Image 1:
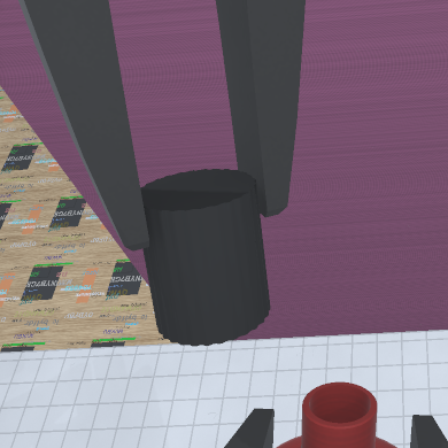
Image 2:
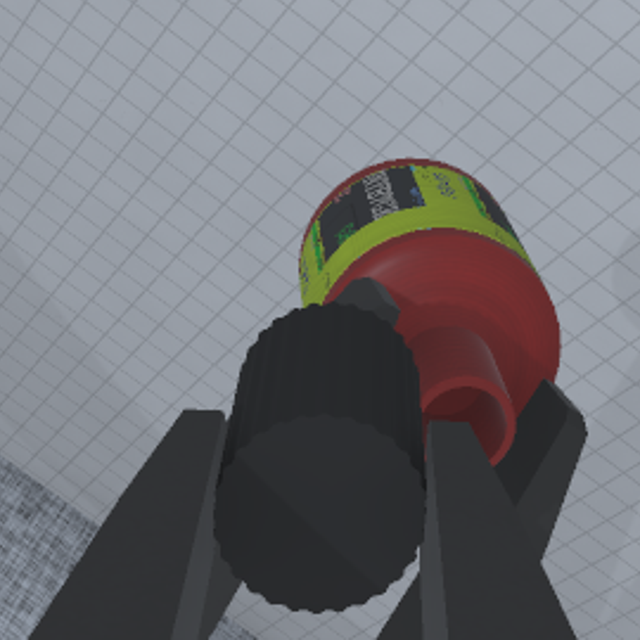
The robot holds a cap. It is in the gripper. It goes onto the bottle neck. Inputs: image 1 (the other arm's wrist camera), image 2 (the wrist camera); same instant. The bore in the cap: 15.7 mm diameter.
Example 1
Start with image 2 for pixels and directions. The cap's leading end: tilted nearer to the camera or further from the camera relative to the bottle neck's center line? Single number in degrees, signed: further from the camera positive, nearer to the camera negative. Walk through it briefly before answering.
Leading end at (329, 387)
20 mm back along its center line: (322, 482)
If it were straight, that would be at (344, 483)
The difference has a component of 6.2 px nearer to the camera
At about 8.99 px/mm, that's 6.2 / 8.99 = 0.7 mm
Its back end leans asin(0.7 / 20) = 2° that way, so its leading end points further from the camera
So: 2

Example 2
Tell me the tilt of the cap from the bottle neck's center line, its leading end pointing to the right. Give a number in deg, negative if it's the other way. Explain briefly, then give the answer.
Leading end at (329, 387)
20 mm back along its center line: (322, 482)
If it were straight, that would be at (344, 483)
The difference has a component of 20.8 px to the left
At about 10.05 px/mm, that's 20.8 / 10.05 = 2.1 mm
Its back end leans asin(2.1 / 20) = 6° that way, so its leading end points to the right
So: 6

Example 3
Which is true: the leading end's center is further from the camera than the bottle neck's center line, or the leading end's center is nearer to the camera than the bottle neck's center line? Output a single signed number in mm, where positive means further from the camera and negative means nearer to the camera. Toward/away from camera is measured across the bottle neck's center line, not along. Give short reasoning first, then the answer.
Image 2: leading end at (329, 387), bottle neck at (462, 429)
Image 1: leading end at (214, 314), bottle neck at (340, 403)
Let g be the gap along the axis, d the offset away from image 2's camera, and s the offset to the right in image 2
s ≈ -14.5 mm
In image 2 it looks -9.3 mm out along the axis: 0.51 g + 0.86 d + 0.06 s = -9.3
In image 1 it looks 15.5 mm out along the axis: 0.81 g - 0.4 d + 0.42 s = 15.5
Solving: g = 16.9 mm, d = -19.8 mm
So: -19.8

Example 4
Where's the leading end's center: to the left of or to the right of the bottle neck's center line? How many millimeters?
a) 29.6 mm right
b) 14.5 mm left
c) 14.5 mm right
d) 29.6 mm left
b
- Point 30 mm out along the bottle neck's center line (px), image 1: (345, 261)
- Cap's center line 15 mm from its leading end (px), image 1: (204, 242)
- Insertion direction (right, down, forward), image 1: [-0.06, 0.96, 0.28]
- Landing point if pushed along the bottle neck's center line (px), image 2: (319, 323)
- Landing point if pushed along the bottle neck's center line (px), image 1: (216, 390)
